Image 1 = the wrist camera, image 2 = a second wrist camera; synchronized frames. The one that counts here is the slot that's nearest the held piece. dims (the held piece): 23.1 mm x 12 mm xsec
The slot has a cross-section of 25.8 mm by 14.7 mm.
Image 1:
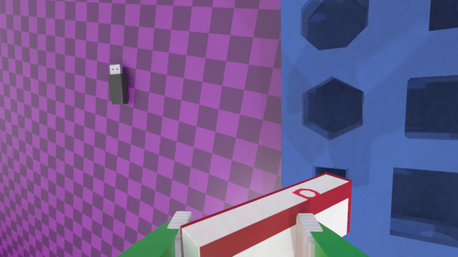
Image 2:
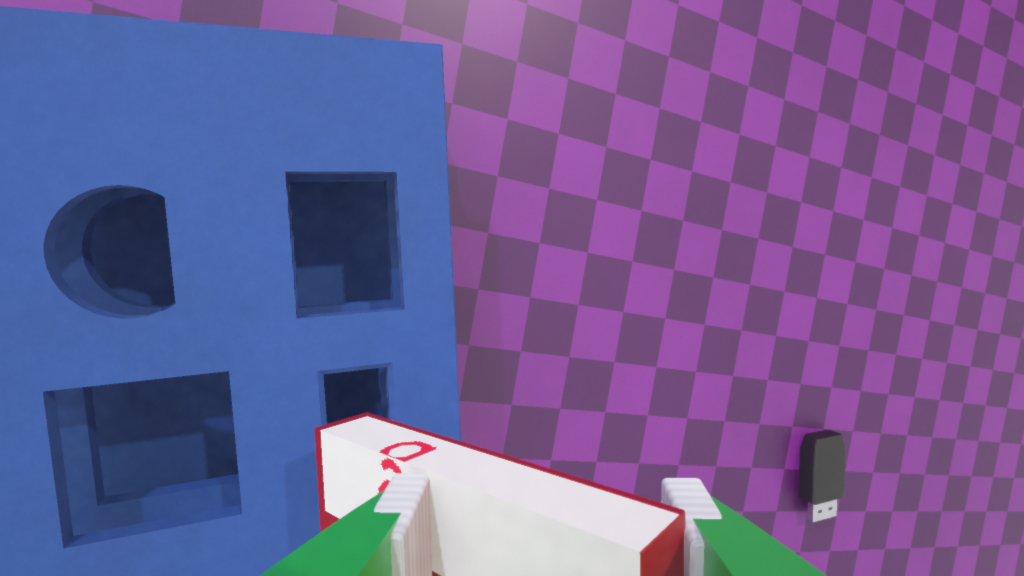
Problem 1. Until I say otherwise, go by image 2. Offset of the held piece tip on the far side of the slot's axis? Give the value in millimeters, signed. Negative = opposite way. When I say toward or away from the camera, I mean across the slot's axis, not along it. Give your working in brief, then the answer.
Image 2: tip at (344, 474), slot at (359, 424)
Image 1: tip at (337, 201), slot at (329, 193)
Let g be the gap along the axis, d the offset away from image 2's camera, and s the offset to the right in image 2
s ≈ -5.2 mm
In image 2 it looks 8.7 mm out along the axis: 0.33 g + 0.94 d + 0.05 s = 8.7
In image 1 it looks 2.3 mm out along the axis: 0.38 g - 0.88 d + 0.27 s = 2.3
Solving: g = 17.6 mm, d = 3.4 mm
So: 3.4
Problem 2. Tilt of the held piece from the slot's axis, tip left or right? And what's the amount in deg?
29° left
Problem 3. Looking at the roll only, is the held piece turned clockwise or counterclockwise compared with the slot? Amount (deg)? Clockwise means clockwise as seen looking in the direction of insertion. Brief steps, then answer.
Across its tip, its midline runs from (341, 419) to (347, 528)
Matched to the slot, that would run from (340, 419) to (348, 528)
So it's rolled about 1° clockwise
So: 1° clockwise
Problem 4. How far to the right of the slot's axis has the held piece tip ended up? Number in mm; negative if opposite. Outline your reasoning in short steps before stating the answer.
Tip at (344, 474), slot at (359, 424)
Gap along the axis ≈ 17.7 mm
Pushed straight in, it lands at (339, 443)
Its miss has a component of 23.4 px left
Scale that way ≈ 4.47 px/mm
Offset = 23.4 / 4.47 = 5.2 mm
So: -5.2
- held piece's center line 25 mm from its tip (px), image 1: (299, 220)
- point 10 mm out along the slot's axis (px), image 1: (327, 200)
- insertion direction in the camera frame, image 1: [0.45, -0.14, 0.88]
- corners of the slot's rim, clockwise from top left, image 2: (323, 375), (387, 368), (394, 470), (331, 482)
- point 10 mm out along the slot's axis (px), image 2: (363, 439)
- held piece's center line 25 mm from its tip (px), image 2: (423, 510)
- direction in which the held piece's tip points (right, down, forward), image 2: [-0.76, -0.03, 0.65]
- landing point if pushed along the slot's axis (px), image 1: (339, 187)
